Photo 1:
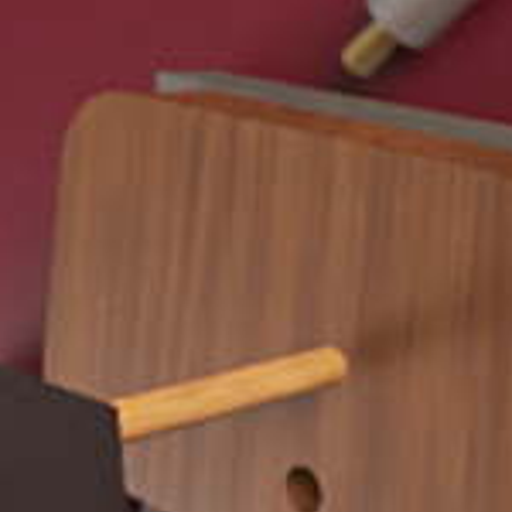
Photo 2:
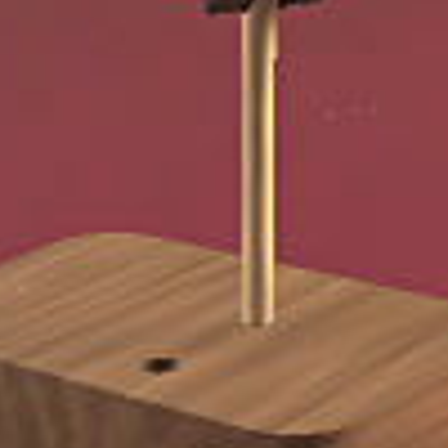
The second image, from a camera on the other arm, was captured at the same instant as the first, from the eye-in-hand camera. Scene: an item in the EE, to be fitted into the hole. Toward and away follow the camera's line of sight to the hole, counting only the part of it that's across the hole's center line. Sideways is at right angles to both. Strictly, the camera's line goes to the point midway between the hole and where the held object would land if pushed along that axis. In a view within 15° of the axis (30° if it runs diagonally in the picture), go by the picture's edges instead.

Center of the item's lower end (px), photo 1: (333, 365)
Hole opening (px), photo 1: (303, 490)
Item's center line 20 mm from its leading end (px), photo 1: (226, 393)
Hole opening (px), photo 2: (159, 365)
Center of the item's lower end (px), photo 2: (257, 322)
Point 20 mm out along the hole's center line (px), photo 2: (154, 226)
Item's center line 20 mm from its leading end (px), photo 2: (257, 186)
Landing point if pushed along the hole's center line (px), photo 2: (257, 335)
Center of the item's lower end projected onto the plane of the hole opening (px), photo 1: (343, 363)

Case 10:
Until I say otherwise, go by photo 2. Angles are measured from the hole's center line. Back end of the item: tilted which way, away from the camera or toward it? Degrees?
Toward the camera, 2.1°

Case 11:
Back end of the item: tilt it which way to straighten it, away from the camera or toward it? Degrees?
Away from the camera, 2.1°

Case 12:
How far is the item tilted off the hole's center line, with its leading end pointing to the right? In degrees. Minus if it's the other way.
-0.6

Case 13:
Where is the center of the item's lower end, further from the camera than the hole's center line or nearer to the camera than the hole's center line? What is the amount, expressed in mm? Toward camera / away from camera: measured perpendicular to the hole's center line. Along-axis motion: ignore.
10.3 mm further

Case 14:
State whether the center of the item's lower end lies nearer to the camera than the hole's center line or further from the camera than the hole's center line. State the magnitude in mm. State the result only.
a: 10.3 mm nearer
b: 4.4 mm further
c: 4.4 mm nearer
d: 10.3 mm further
d

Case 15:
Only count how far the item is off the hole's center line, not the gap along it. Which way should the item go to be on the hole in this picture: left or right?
left

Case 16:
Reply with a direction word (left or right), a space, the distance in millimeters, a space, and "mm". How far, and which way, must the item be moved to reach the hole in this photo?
left 14.2 mm

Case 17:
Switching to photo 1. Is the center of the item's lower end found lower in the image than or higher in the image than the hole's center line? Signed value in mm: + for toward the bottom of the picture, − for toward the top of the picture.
-12.9

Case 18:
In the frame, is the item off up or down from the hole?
up
